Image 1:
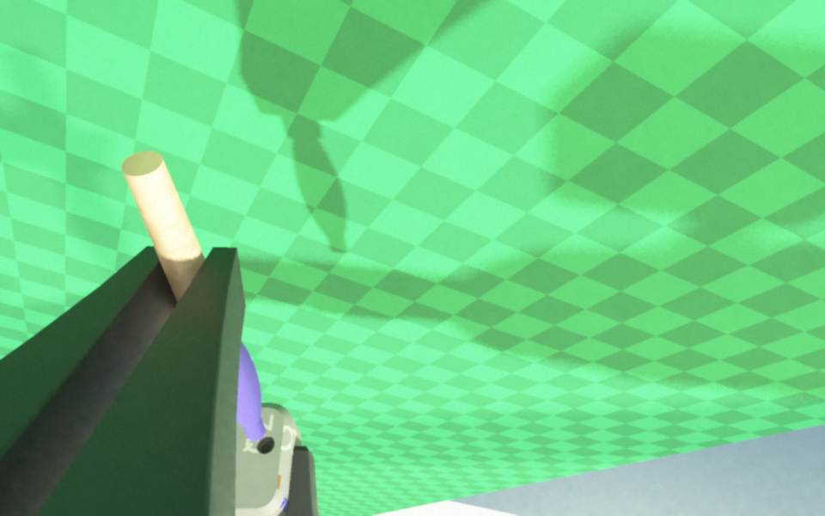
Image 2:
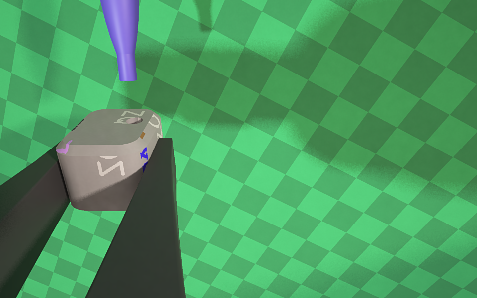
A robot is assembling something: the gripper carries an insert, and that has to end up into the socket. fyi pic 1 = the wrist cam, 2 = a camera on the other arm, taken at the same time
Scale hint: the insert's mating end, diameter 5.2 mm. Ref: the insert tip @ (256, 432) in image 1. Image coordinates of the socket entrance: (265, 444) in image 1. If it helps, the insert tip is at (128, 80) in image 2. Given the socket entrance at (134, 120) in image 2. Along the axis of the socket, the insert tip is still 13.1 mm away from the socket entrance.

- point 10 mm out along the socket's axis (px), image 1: (258, 435)
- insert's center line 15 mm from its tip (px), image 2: (122, 28)
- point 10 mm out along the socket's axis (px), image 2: (129, 90)
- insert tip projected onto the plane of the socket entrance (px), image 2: (134, 120)
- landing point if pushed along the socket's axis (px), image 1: (265, 444)
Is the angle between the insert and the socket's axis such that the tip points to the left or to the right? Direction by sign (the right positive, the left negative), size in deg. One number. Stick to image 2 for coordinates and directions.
-3
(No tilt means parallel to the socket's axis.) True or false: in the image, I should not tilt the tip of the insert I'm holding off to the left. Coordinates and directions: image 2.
True
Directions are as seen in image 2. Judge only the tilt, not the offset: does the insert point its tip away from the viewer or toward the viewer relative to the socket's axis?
toward
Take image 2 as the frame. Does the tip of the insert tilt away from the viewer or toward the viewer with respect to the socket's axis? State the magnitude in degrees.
toward, 11°
